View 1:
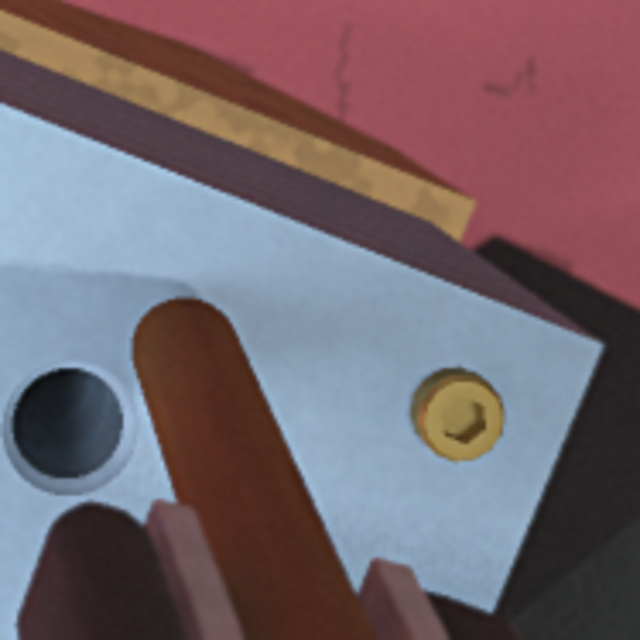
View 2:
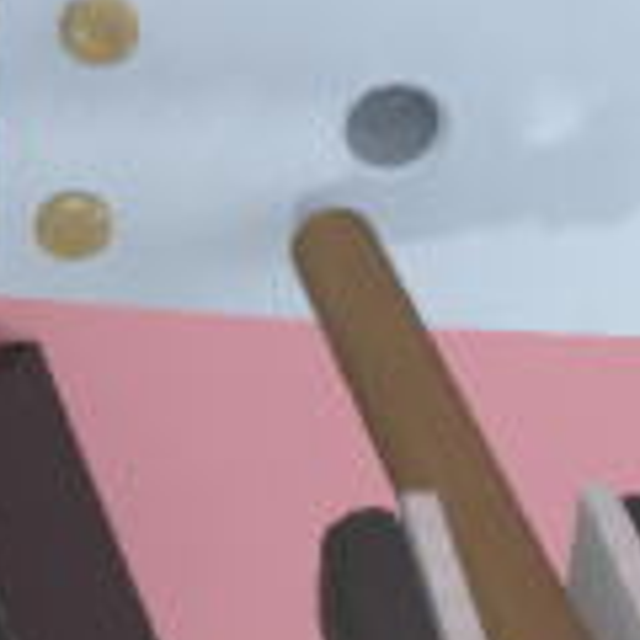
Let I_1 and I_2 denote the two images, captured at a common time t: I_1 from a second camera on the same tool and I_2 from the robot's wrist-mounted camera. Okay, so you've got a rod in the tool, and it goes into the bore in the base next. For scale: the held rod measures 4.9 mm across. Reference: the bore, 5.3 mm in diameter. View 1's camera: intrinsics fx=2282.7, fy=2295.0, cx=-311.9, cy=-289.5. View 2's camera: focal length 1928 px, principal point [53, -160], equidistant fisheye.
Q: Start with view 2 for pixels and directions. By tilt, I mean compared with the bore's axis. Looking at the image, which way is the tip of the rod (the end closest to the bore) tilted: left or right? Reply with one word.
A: left
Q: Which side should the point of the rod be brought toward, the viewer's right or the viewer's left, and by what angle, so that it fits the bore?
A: The viewer's right, 8°
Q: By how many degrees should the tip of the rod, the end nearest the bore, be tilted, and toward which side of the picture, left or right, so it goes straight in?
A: 8° to the right
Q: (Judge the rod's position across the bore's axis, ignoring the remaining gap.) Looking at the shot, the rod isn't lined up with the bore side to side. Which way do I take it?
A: Right
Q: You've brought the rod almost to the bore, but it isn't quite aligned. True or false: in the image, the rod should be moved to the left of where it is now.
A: False
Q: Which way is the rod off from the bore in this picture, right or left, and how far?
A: Left, 4.7 mm
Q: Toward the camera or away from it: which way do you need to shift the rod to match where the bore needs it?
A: Toward
